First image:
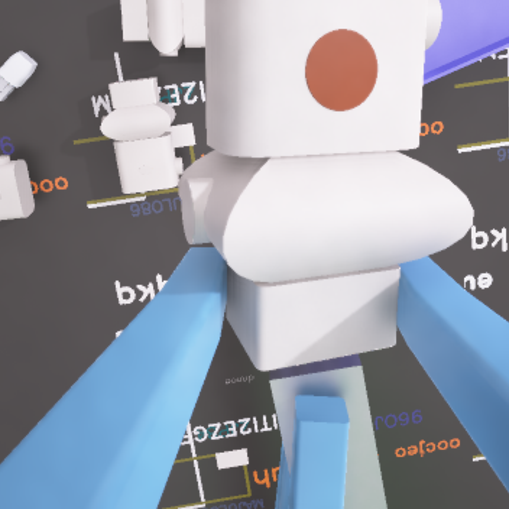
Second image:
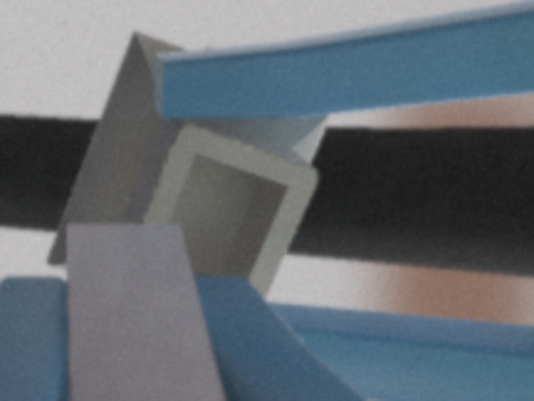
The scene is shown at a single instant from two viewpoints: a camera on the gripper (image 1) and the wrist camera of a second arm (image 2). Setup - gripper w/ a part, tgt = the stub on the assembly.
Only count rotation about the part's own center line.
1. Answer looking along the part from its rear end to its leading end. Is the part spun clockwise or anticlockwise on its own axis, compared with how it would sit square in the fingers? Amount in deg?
19.9° anticlockwise
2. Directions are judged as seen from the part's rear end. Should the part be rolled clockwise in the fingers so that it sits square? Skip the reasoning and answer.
yes
